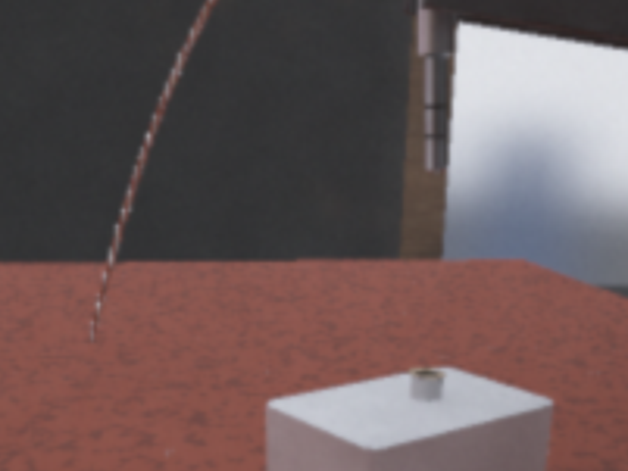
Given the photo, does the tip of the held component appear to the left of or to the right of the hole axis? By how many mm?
1.1 mm left
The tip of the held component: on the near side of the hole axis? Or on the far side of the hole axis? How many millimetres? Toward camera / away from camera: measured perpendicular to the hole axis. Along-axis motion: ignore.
Unclear from this view: probably between 6.0 mm to the near side and 8.0 mm to the far side. I'd look again from closer, or from another side.
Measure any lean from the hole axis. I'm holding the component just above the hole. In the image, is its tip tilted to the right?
Yes
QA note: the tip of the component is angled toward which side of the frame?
Right
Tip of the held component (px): (436, 172)
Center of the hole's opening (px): (427, 373)
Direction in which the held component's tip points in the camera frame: [0.03, 0.94, 0.34]
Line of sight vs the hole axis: 75°
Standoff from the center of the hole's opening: 55.9 mm
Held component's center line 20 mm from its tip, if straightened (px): (441, 94)
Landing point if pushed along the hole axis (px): (423, 369)
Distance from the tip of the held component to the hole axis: 4.0 mm
